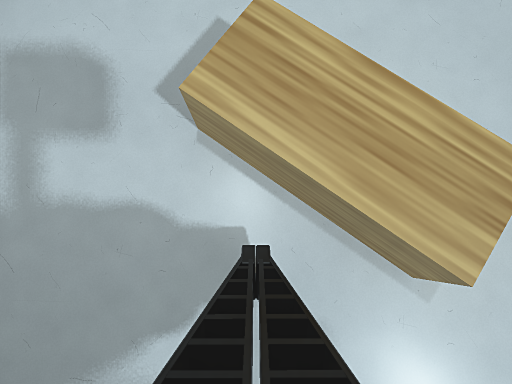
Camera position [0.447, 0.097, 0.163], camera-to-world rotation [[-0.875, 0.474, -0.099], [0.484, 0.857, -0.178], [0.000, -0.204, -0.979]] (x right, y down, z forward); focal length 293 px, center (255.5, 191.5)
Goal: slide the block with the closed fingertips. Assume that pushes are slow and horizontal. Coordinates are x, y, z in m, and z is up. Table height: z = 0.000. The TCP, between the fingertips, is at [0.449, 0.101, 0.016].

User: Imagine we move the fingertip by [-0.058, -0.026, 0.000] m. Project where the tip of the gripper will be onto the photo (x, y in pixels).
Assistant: [329, 162]

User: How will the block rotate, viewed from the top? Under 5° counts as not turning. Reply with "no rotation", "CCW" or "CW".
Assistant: no rotation

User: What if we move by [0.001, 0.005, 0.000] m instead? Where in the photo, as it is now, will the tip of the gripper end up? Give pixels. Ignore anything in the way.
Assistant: [258, 272]

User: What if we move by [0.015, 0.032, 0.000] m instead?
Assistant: [261, 340]

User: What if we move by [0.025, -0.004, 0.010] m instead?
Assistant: [203, 281]

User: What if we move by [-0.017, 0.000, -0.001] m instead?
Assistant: [285, 245]

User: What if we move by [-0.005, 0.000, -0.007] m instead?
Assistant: [264, 257]
